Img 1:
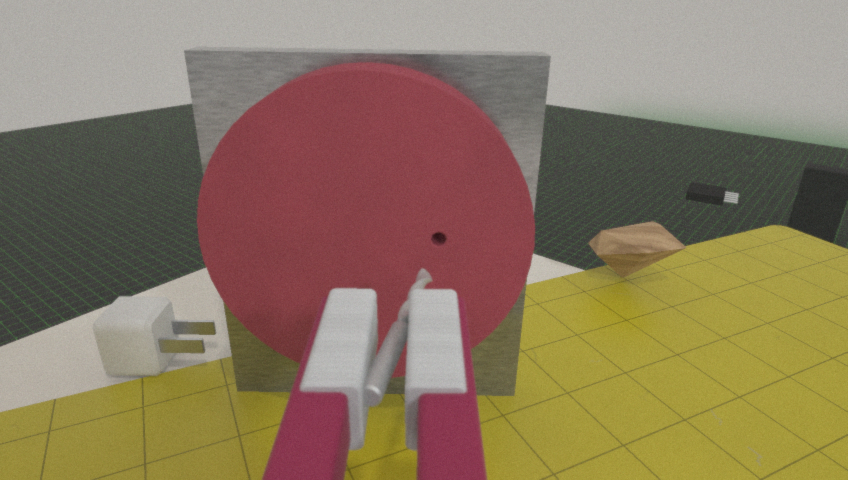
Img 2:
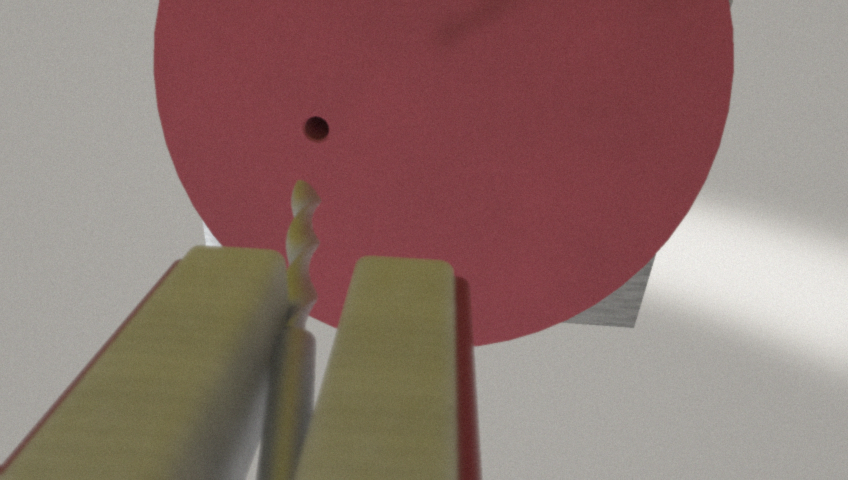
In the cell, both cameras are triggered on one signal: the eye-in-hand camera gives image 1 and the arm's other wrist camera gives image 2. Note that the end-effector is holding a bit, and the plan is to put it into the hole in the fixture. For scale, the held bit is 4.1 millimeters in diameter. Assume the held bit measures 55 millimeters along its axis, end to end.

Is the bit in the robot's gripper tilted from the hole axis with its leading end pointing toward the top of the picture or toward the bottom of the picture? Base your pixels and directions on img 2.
Up
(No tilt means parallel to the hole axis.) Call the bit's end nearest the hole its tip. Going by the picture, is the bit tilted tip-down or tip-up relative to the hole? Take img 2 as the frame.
tip-up
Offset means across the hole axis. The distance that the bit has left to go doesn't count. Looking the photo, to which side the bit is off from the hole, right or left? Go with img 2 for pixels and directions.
Right
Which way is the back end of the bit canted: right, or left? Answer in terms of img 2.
It's canted right.
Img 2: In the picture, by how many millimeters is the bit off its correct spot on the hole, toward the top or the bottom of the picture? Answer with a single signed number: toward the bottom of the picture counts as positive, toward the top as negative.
+1.4 mm
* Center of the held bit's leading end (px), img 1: [426, 274]
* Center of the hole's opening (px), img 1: [438, 239]
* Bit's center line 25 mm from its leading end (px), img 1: [406, 317]
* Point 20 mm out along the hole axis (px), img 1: [440, 270]
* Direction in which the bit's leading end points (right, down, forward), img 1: [0.18, -0.32, 0.93]
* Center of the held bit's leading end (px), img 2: [307, 190]
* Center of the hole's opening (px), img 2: [316, 128]
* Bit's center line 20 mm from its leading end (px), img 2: [300, 276]
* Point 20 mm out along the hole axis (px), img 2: [288, 168]
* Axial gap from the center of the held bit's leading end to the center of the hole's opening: 24.7 mm
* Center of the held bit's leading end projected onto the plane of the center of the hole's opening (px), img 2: [337, 136]
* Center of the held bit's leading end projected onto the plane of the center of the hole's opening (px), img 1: [426, 235]
